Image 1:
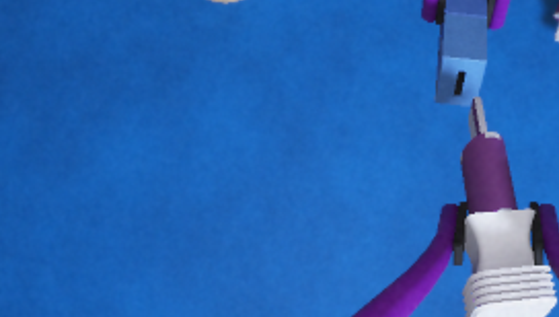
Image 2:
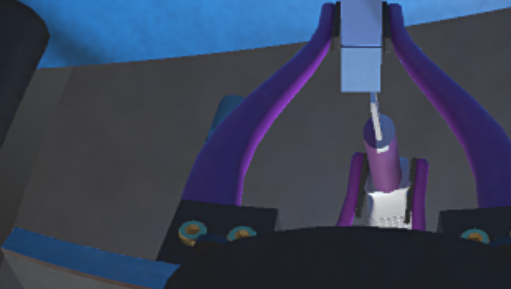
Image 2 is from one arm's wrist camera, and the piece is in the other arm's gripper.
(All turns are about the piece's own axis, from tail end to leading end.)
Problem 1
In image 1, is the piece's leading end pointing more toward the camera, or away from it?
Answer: Away
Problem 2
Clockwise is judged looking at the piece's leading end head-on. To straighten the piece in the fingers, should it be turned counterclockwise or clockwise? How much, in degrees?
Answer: 11.0° clockwise
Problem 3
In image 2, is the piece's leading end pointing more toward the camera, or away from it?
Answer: Toward
